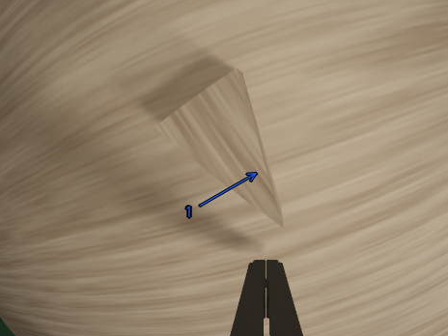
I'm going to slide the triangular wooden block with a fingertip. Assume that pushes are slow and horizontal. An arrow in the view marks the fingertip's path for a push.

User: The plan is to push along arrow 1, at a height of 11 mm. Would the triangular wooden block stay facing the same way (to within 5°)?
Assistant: No

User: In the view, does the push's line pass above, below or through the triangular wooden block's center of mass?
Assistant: Below it

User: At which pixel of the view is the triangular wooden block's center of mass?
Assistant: (228, 138)

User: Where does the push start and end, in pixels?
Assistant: From (200, 205) to (255, 173)
